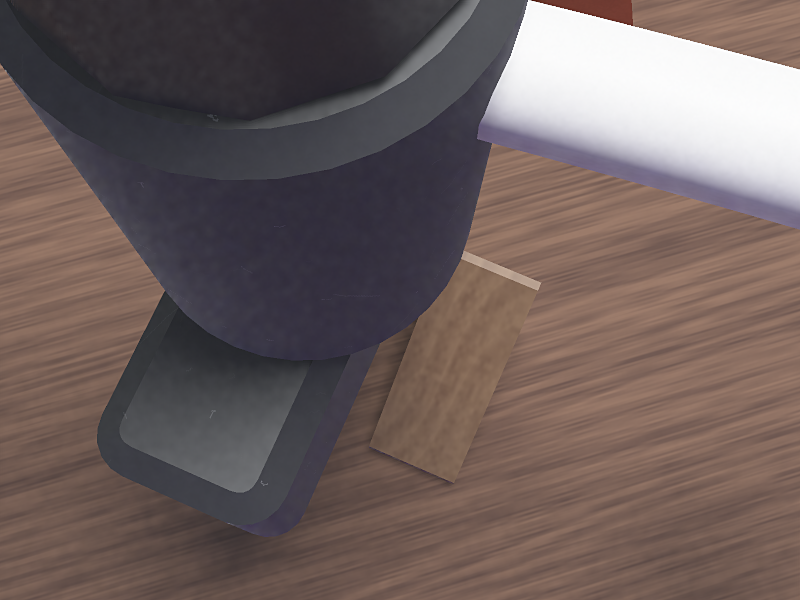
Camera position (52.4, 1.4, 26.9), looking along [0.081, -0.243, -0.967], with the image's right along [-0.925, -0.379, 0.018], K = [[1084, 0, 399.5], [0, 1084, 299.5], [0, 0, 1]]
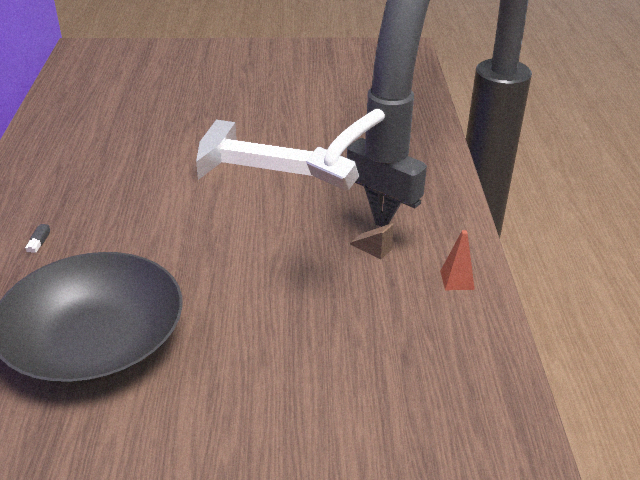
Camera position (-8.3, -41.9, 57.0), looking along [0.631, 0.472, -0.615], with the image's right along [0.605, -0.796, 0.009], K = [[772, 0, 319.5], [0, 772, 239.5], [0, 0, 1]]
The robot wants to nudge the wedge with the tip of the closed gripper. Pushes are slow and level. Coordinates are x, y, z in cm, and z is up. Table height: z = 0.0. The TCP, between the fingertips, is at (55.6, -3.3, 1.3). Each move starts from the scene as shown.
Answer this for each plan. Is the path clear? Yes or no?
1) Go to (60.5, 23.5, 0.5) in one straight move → No
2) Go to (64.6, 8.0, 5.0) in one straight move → Yes
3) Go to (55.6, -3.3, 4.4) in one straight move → Yes
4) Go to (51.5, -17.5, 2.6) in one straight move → No
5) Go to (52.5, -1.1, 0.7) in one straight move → No
